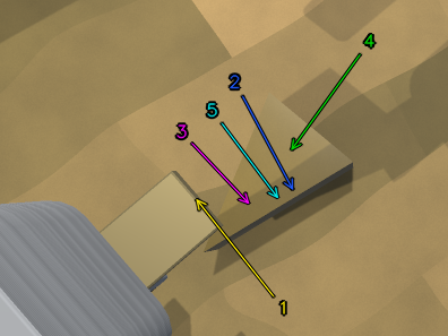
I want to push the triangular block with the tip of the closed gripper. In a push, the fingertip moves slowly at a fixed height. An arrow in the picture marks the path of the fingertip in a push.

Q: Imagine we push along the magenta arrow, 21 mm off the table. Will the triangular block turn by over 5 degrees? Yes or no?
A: Yes
